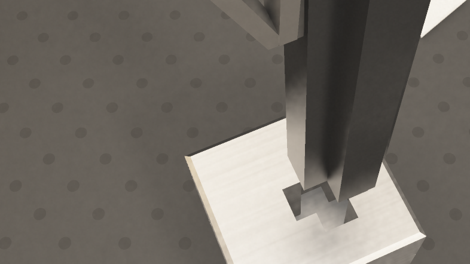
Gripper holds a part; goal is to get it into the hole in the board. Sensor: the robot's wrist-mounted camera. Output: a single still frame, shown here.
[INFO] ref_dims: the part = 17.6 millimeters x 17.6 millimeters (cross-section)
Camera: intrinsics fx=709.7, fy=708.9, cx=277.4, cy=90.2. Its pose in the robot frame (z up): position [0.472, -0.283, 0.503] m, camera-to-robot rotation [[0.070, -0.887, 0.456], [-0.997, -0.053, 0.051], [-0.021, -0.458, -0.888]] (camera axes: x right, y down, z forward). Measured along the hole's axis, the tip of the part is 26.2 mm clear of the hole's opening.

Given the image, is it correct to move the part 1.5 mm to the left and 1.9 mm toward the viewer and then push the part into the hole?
Not yet. That move goes the wrong way. Shift the part 1.5 mm to the left and 1.9 mm away from the viewer. Then push it straight in.
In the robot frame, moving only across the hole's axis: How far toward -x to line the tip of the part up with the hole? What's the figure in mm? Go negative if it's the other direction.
-2.0
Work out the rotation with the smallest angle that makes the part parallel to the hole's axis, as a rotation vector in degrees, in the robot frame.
[0, 0, 0]
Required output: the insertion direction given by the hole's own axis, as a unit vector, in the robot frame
[0.00, 0.00, -1.00]
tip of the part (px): [336, 155]
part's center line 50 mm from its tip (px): [354, 12]
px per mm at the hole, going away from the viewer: 4.1
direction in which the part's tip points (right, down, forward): [0.02, 0.46, 0.89]
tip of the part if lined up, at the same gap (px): [329, 145]
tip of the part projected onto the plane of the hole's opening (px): [330, 198]
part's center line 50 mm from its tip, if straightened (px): [356, 14]
